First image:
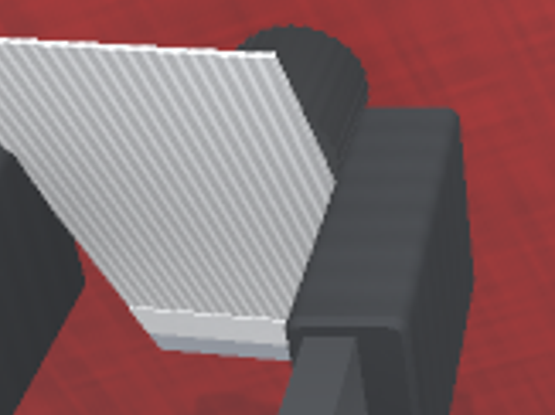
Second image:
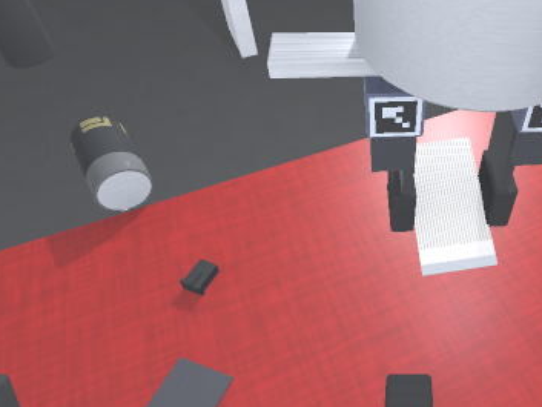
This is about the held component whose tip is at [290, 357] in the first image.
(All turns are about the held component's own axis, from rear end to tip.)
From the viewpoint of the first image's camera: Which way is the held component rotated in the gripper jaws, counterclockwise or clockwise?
clockwise
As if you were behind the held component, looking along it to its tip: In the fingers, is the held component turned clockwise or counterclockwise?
clockwise
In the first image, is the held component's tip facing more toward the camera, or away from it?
away
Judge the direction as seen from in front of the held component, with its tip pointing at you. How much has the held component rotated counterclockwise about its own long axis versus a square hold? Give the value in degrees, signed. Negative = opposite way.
+6
